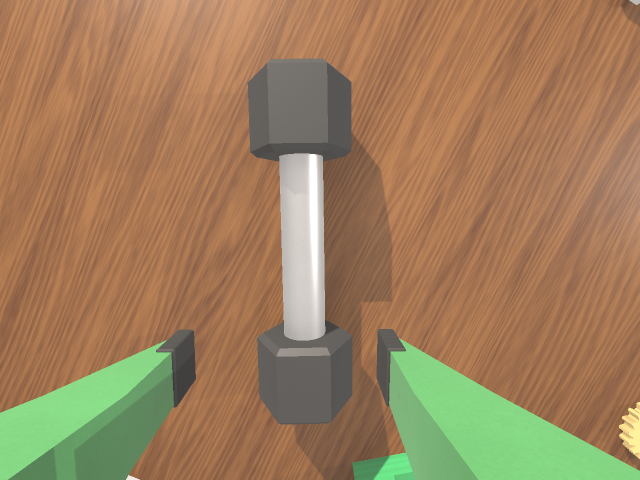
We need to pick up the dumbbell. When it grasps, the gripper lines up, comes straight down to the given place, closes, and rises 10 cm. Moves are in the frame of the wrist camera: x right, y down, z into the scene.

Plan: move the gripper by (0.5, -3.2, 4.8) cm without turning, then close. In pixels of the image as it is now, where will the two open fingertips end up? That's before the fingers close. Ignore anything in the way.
(242, 256) and (369, 256)

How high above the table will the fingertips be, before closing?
4.5 cm

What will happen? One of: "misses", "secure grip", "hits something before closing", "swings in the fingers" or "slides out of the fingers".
misses
